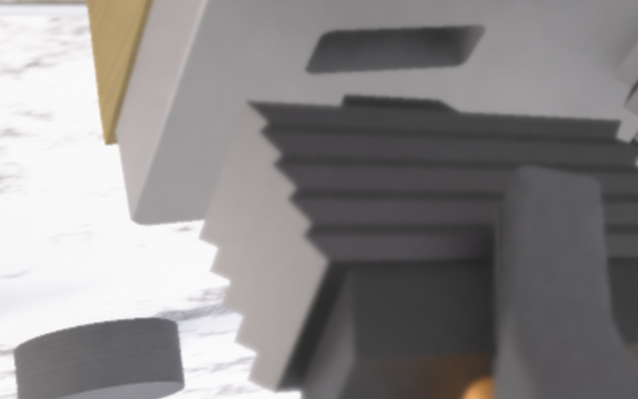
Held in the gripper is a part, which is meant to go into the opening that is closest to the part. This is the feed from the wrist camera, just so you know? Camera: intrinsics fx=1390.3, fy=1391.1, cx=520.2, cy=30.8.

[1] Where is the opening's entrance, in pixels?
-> (396, 49)
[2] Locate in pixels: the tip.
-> (386, 112)
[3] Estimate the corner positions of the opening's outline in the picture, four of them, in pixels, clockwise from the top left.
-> (322, 30), (489, 24), (463, 66), (302, 74)
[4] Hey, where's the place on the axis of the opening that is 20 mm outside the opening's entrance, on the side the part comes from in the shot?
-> (442, 211)
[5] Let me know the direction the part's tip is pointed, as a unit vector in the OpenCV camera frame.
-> [-0.40, -0.58, 0.71]
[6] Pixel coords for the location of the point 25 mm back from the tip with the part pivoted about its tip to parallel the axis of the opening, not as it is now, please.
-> (446, 330)
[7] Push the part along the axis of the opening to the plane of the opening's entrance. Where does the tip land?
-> (371, 54)
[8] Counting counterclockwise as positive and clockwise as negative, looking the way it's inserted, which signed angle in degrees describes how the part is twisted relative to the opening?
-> -8°
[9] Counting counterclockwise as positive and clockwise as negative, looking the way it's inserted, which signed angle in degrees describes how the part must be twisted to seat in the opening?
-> 8°
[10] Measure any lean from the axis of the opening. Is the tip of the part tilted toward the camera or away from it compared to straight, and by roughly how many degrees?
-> Away from the camera, 19°
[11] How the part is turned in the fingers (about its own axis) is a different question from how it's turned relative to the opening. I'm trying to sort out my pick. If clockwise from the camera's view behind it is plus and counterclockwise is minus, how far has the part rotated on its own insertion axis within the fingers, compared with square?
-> 8°
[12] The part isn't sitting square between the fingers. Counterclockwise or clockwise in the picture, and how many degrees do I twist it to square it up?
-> Counterclockwise, 8°
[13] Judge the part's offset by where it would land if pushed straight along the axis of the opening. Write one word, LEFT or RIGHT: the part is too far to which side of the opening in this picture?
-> LEFT
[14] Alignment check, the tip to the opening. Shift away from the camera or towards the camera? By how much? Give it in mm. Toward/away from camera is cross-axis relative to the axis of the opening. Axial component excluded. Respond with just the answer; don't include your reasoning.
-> Away, 0.4 mm
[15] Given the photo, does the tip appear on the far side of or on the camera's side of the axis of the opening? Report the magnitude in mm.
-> Camera's side, 0.4 mm
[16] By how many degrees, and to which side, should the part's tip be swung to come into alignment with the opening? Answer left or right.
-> 9 degrees, right
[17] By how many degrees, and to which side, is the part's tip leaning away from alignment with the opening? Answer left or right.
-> 9 degrees, left
